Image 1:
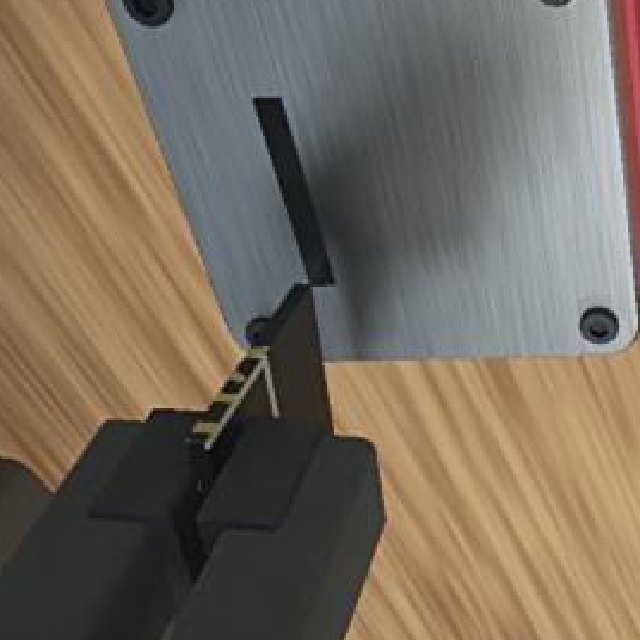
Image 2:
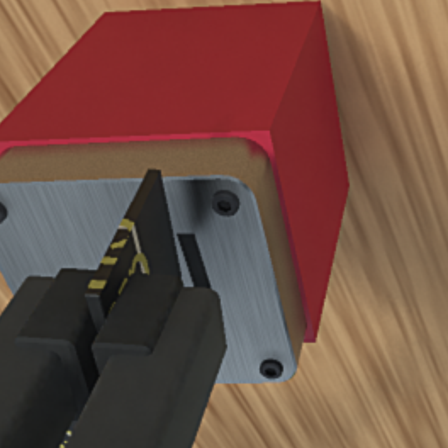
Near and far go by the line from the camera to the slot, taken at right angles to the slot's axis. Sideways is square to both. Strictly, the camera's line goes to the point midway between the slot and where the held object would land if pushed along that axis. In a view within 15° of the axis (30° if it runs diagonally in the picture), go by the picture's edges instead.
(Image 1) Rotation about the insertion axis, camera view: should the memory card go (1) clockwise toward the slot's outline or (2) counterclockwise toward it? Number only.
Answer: 2
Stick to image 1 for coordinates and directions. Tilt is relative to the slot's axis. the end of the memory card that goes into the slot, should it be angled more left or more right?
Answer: left
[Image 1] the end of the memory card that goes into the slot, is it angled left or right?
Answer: right
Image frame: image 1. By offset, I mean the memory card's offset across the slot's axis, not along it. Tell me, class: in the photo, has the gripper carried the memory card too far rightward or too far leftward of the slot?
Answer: It has carried it too far rightward.
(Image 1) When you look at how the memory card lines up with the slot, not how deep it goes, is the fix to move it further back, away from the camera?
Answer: No
